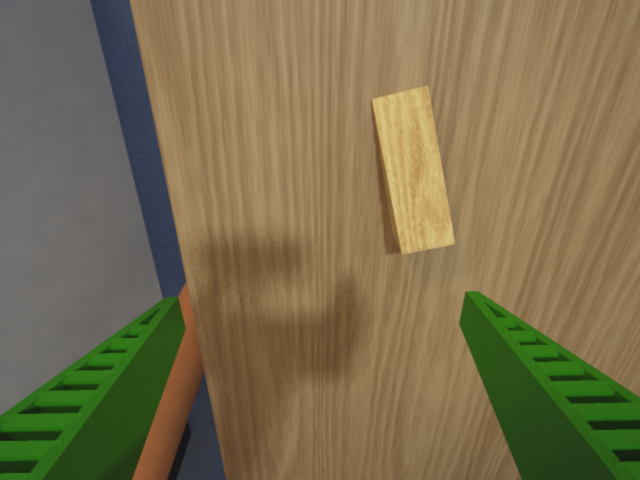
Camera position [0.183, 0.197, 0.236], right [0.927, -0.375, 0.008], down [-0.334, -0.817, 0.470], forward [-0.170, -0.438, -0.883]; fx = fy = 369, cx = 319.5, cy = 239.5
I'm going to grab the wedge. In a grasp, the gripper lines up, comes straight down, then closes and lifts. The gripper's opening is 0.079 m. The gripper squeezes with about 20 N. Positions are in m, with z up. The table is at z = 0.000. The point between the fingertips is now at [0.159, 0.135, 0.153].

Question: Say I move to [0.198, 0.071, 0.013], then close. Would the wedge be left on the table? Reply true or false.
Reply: false
